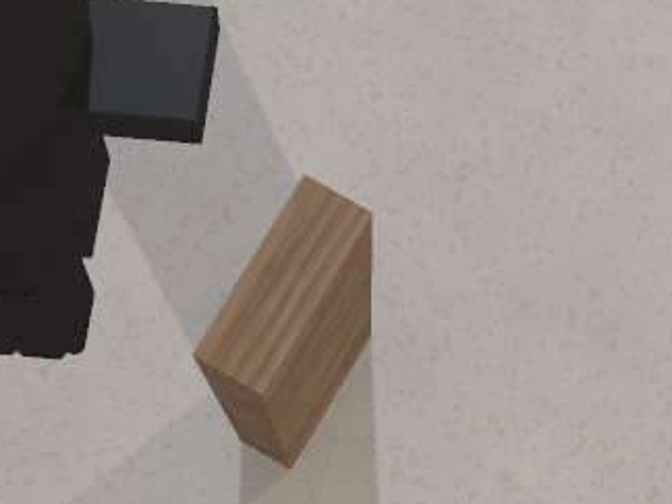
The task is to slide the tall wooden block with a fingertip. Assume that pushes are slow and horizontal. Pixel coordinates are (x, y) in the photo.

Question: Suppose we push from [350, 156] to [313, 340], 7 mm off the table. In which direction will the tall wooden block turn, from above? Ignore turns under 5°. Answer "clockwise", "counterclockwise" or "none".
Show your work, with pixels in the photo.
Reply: In the photo, it goes mostly down.
The center of mass is at [296, 344]. Projected to the push's height, it's at [304, 382].
The push's line passes through the center of mass.
Pushing down, through the center of mass, slides it with almost no turn.
Answer: none
